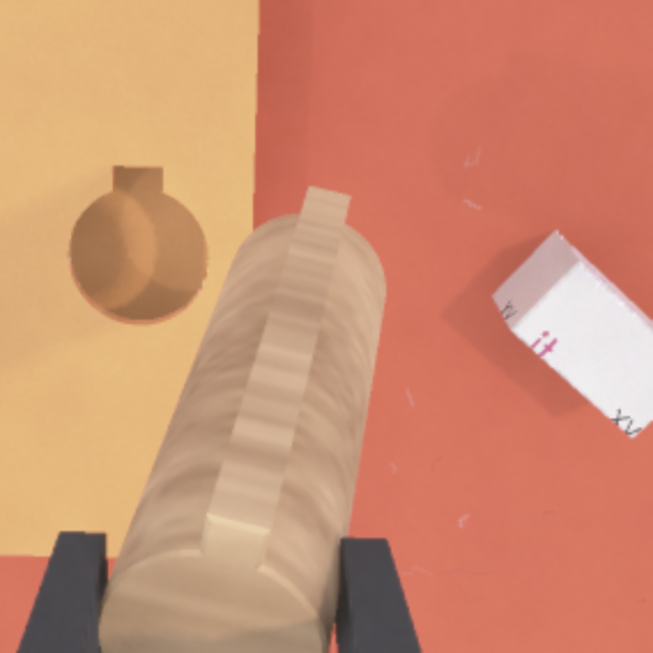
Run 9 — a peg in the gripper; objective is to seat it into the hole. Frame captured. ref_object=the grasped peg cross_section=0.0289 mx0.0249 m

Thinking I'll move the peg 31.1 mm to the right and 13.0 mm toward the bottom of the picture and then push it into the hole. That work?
No. That move goes the wrong way. Swing the peg's rear end 9° to the right and 7° toward the top of the picture, pivoting on its tip. Twist it 10° anticlockwise, as seen from its rear end. Move the peg 31.1 mm to the left and 13.0 mm toward the bottom of the picture. Then push it straight in.
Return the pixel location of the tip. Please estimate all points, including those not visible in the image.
[307, 287]
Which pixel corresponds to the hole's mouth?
[138, 257]
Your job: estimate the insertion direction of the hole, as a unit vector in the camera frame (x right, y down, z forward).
[0.00, -0.48, 0.88]
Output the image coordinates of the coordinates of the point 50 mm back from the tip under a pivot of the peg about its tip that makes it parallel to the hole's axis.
[324, 409]
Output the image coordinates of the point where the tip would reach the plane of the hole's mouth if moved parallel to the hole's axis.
[293, 192]
